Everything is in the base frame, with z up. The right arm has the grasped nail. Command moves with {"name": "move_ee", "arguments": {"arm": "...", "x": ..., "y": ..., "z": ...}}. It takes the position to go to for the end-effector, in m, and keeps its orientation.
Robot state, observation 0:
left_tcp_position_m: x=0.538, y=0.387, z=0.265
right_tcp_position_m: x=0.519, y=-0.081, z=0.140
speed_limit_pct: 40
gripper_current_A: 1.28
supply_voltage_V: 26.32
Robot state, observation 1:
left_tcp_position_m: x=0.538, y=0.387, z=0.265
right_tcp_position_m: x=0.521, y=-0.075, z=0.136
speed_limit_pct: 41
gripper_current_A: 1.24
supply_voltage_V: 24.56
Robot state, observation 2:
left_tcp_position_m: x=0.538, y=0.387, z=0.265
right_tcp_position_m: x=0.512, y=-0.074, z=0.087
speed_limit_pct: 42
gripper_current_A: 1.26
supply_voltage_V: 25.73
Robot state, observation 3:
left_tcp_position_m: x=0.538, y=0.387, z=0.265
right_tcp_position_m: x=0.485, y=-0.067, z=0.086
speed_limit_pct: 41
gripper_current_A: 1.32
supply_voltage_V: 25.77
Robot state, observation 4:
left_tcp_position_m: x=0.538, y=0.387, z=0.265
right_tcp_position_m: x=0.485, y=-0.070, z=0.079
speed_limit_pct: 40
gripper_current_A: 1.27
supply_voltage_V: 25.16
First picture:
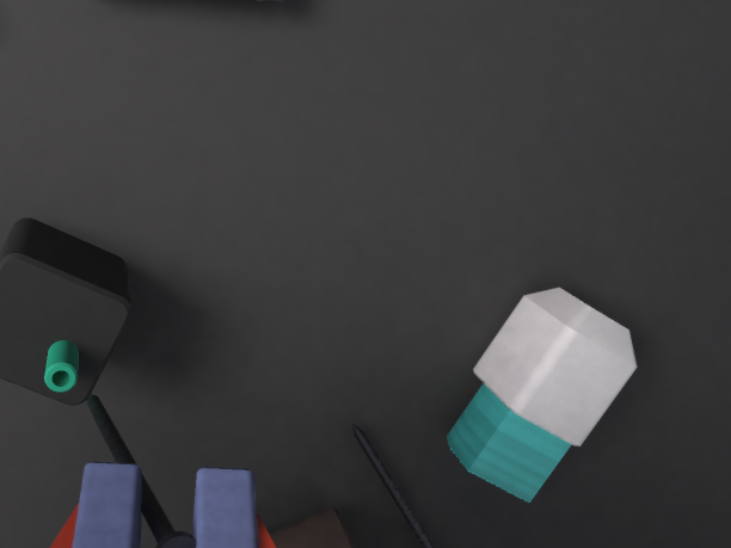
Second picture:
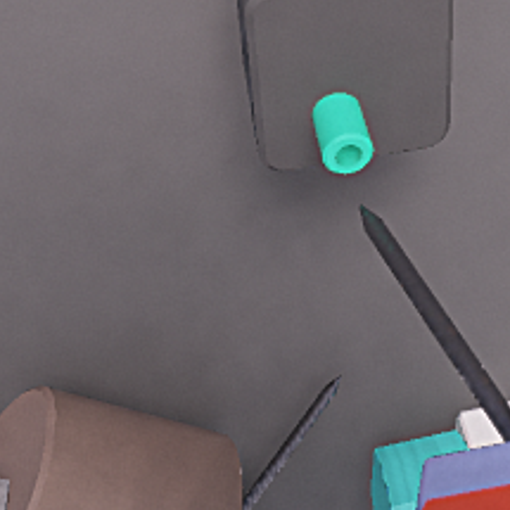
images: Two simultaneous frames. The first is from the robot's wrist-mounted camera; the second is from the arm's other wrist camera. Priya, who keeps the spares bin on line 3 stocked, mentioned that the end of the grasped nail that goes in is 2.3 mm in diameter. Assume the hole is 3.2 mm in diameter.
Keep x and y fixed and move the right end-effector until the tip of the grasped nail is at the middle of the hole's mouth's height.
{"name": "move_ee", "arguments": {"arm": "right", "x": 0.485, "y": -0.070, "z": 0.076}}

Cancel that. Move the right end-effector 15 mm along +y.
{"name": "move_ee", "arguments": {"arm": "right", "x": 0.485, "y": -0.055, "z": 0.079}}
